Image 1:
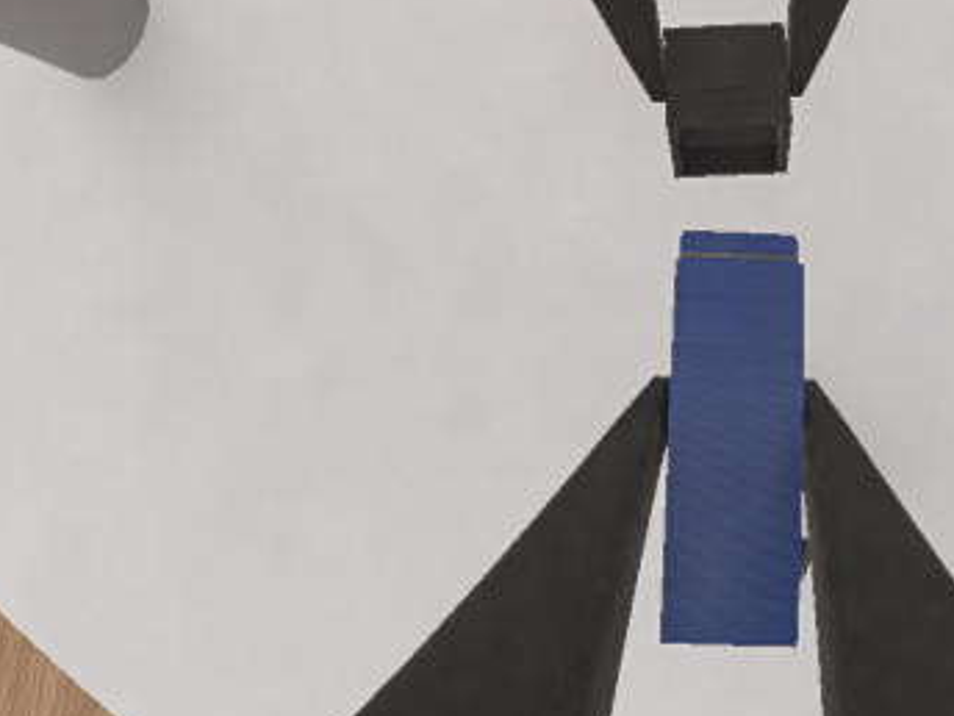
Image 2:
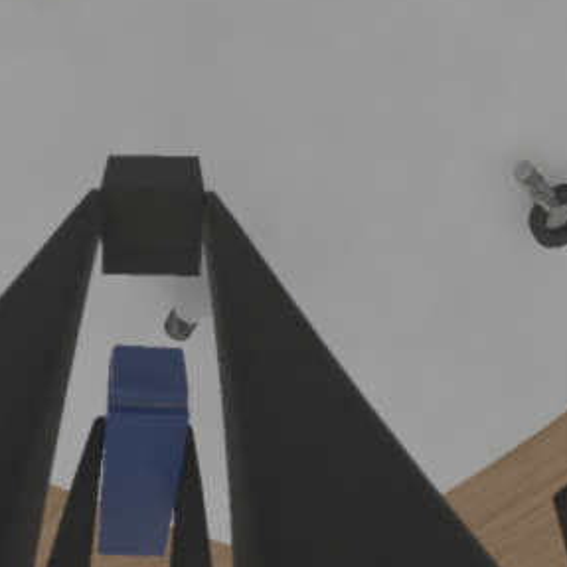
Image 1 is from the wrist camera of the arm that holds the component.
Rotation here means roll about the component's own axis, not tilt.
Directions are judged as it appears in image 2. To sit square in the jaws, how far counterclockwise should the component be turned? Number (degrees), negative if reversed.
-3
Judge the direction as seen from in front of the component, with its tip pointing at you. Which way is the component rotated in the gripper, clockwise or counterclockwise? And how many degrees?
Counterclockwise, 3 deg
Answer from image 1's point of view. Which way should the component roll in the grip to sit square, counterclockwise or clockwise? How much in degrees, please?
Counterclockwise, 3 deg
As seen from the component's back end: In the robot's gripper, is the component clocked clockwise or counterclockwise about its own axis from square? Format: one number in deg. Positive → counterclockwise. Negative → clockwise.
-3
